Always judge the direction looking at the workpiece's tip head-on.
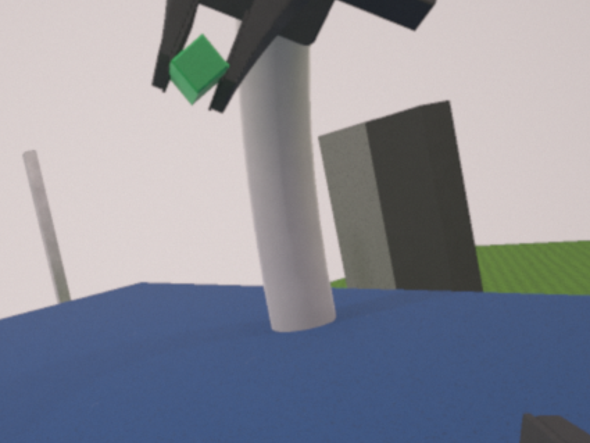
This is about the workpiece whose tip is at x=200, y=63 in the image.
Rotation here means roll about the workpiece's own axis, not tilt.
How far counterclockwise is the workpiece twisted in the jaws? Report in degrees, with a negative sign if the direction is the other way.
-28
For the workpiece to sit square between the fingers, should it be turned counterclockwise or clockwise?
Counterclockwise
